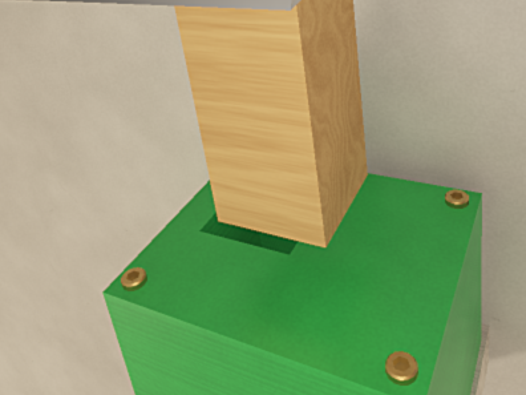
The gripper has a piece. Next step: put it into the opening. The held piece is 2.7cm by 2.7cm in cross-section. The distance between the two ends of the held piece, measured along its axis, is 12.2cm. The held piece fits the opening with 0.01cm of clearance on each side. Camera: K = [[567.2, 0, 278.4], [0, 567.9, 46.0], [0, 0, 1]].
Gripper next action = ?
Move the piece 7.7 mm left and 17.2 mm farther from the camera. Then guide it straight in.

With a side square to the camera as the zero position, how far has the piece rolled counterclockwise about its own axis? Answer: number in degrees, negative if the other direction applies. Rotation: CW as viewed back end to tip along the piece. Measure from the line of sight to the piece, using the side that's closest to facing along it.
-30
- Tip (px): (295, 196)
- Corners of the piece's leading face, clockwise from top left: (271, 157), (367, 174), (325, 247), (218, 220)
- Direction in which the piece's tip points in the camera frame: [0.13, 0.92, 0.37]
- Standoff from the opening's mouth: 15.5 mm
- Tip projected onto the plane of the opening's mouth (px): (302, 248)
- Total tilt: 0°
